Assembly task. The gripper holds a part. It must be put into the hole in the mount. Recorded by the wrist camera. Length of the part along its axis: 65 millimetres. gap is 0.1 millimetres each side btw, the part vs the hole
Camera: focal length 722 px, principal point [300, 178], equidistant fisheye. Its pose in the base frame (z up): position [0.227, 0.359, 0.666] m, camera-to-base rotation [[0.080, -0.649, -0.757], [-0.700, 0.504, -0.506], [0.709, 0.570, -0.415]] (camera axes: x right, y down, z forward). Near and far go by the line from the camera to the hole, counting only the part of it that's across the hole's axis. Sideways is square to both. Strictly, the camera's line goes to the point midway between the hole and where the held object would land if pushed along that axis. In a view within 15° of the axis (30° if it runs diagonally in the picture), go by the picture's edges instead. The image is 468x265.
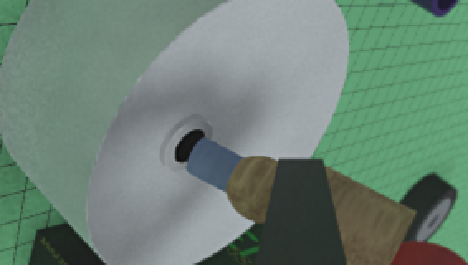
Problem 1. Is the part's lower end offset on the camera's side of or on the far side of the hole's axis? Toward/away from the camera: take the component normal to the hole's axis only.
Far side

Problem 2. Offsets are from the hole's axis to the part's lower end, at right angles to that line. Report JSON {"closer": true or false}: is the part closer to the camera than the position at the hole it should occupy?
{"closer": false}

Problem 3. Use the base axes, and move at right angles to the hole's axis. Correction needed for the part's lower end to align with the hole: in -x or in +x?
+x

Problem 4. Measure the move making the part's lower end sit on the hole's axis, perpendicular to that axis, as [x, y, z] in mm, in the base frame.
[1.3, 0.2, 0.0]

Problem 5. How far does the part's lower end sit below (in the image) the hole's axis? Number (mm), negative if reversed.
0.5

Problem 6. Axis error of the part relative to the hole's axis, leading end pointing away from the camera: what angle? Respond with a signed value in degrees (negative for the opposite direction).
-15.6

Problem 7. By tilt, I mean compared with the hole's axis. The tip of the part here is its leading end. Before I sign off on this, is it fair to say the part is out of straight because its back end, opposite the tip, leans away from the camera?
Yes

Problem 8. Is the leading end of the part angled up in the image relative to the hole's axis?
No

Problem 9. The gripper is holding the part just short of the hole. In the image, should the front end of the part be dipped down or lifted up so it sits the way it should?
up

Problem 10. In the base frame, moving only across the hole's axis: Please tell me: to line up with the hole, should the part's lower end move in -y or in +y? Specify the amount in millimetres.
0.2 mm +y

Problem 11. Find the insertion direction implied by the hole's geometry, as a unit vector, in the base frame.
[0.00, 0.00, -1.00]

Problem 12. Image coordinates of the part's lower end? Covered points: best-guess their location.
[196, 154]

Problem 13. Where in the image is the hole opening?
[189, 146]

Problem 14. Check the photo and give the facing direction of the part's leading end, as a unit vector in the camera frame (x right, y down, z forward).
[-0.88, -0.46, 0.14]

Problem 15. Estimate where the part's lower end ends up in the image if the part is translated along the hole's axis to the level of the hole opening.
[190, 149]
